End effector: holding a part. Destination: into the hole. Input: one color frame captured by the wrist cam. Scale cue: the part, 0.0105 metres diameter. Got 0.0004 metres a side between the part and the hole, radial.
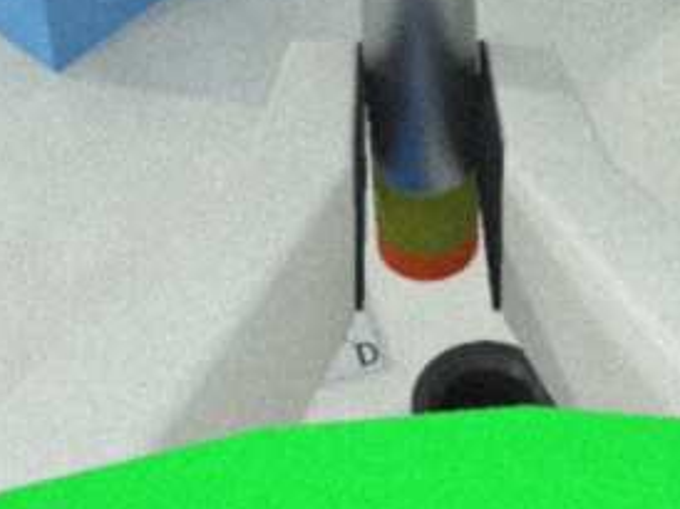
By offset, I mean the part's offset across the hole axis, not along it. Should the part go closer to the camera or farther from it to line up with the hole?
Closer

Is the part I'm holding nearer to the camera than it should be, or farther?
It's farther than it should be.

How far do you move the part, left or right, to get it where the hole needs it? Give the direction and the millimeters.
7.2 mm right

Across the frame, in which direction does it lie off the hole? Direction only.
left

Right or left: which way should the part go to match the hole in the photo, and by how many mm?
Right, 7.2 mm

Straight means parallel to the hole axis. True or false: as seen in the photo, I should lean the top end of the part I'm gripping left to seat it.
False

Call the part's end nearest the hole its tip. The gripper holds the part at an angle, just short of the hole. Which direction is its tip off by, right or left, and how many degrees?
Right, 2 degrees

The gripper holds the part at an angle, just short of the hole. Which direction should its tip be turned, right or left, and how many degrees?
Left, 2 degrees
